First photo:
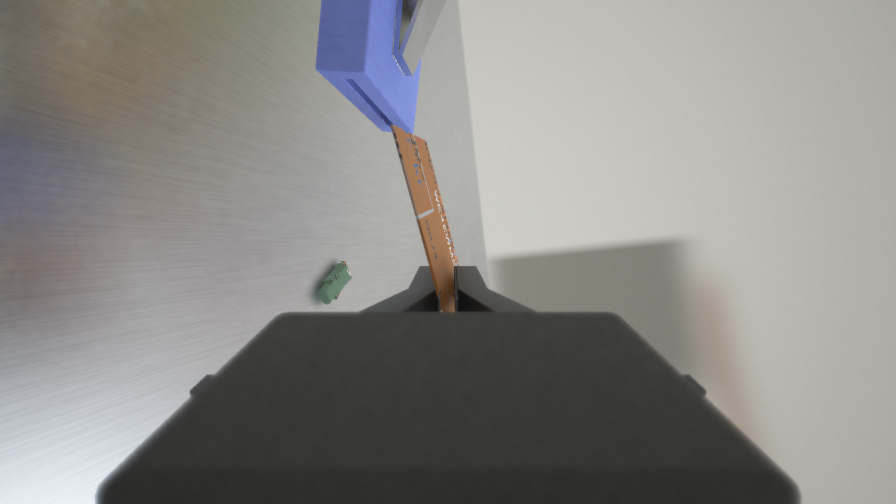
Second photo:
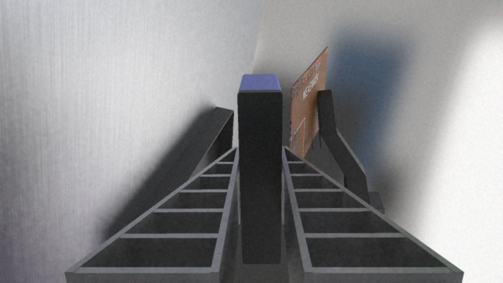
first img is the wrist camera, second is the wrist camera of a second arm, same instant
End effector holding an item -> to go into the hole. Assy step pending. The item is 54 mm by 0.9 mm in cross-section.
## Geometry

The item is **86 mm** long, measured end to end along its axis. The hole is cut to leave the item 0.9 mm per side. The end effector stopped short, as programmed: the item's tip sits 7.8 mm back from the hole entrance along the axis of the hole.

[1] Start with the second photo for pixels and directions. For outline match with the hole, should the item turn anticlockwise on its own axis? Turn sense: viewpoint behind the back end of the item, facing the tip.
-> no
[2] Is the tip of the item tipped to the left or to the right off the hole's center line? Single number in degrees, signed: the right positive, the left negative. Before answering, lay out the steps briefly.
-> Tip at (289, 140)
50 mm back along its center line: (312, 104)
If it were straight, that would be at (283, 114)
The difference has a component of 29.8 px to the right
At about 1.65 px/mm, that's 29.8 / 1.65 = 18.1 mm
Its back end leans asin(18.1 / 50) = 21° that way, so its tip points to the left
So: -21
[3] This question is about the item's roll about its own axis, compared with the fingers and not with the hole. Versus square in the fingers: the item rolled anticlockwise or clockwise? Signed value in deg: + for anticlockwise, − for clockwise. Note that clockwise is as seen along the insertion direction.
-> 8
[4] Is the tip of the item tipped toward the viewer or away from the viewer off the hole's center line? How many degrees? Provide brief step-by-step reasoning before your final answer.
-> Tip at (289, 140)
50 mm back along its center line: (312, 104)
If it were straight, that would be at (283, 114)
The difference has a component of 7.0 px toward the viewer
At about 1.59 px/mm, that's 7.0 / 1.59 = 4.4 mm
Its back end leans asin(4.4 / 50) = 5° that way, so its tip points away from the viewer
So: away, 5 deg
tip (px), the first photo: (411, 134)
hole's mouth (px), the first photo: (375, 109)
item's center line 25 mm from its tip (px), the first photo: (429, 201)
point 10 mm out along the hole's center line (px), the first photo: (372, 136)
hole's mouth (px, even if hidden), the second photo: (260, 147)
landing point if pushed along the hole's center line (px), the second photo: (291, 146)
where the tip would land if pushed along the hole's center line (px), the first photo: (413, 112)
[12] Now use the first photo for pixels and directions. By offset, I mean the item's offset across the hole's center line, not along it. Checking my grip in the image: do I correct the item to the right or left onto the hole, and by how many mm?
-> Left, 13.9 mm
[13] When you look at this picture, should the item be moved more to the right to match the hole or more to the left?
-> left
